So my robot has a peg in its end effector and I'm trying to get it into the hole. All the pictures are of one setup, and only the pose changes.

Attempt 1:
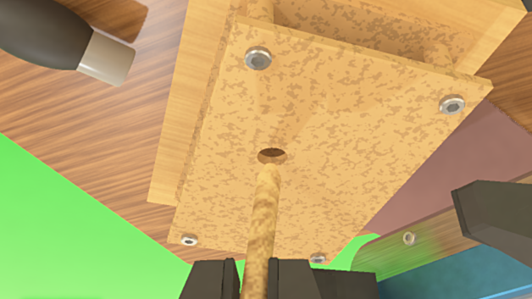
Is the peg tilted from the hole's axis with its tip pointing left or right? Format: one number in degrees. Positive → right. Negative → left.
6

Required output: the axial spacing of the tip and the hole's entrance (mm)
3.5 mm

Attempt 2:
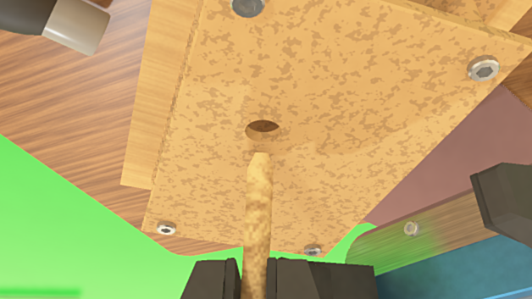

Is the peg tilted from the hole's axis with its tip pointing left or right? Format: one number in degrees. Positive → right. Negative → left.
1

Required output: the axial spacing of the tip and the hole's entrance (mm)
0.8 mm

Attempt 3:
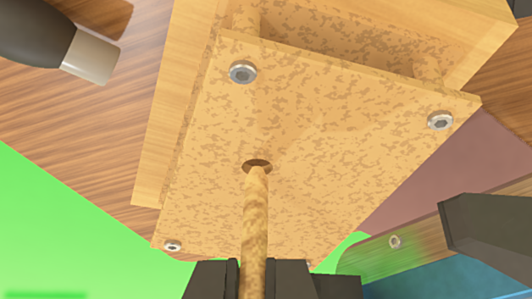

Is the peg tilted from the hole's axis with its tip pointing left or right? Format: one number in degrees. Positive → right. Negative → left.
0

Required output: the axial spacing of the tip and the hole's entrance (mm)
0.4 mm

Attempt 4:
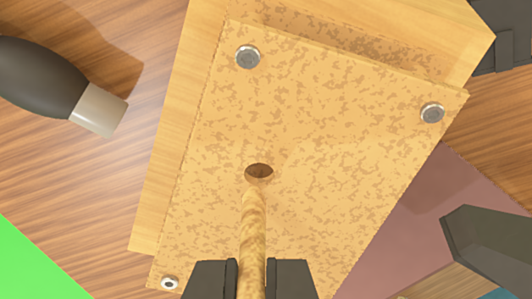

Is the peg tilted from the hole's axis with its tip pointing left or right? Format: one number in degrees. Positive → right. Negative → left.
-1

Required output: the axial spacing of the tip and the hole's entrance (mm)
0.2 mm

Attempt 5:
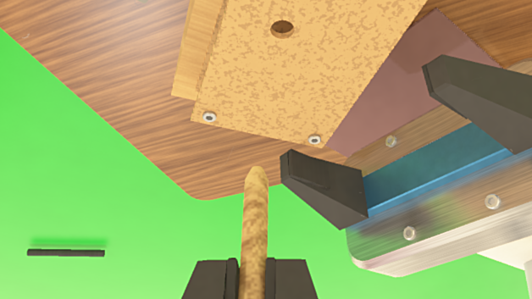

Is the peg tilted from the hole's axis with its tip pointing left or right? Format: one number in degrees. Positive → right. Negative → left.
0

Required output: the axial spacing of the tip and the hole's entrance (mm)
46.6 mm

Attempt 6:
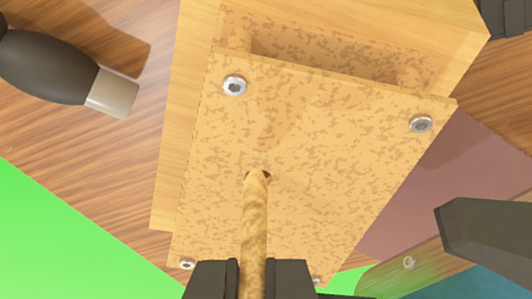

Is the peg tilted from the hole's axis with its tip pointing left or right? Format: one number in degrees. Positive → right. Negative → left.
-1

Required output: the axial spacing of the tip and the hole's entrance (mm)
3.7 mm

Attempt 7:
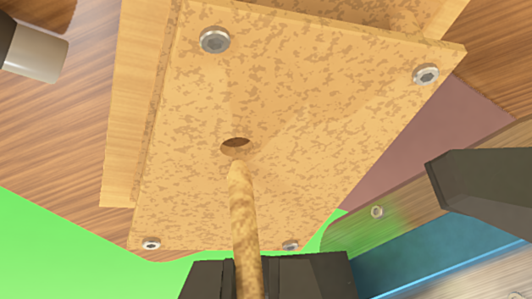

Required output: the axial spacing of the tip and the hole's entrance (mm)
0.3 mm

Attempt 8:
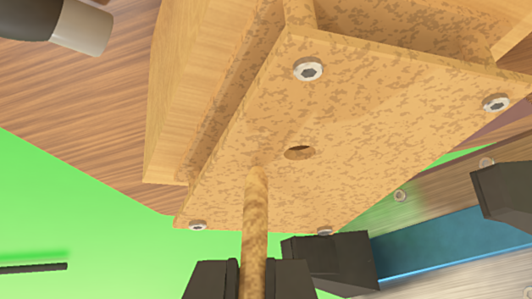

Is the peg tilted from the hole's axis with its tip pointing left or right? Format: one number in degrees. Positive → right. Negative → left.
5

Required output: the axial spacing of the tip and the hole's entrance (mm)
0.6 mm
